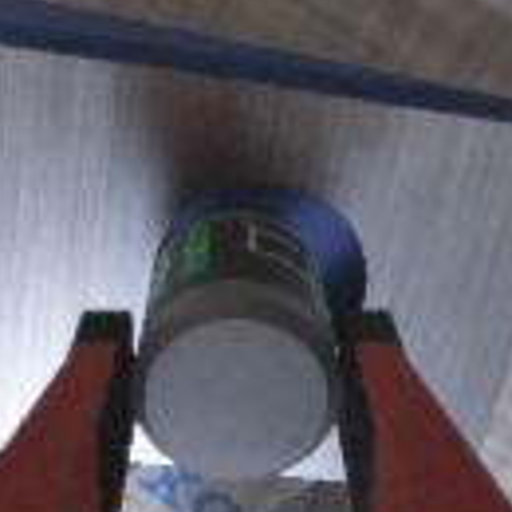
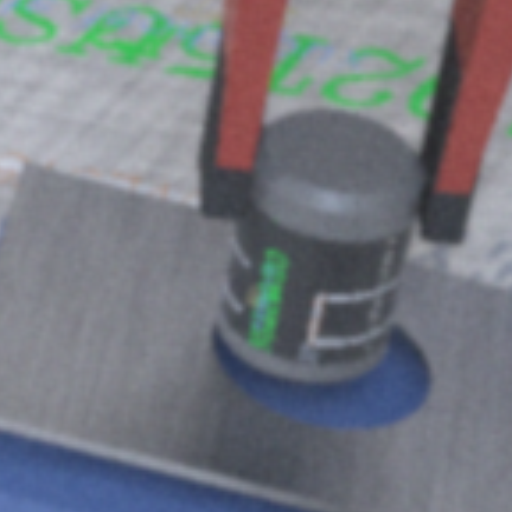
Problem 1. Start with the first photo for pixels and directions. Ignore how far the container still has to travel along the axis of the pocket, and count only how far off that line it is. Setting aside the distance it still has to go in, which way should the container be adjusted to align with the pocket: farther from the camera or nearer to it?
Farther

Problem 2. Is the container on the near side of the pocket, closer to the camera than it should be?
Yes

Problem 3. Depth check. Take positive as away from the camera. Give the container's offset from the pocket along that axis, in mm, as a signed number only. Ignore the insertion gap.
-2

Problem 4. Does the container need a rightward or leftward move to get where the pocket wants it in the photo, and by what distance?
Rightward, 4 mm

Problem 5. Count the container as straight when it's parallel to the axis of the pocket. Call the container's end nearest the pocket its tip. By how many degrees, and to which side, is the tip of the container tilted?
4° to the right
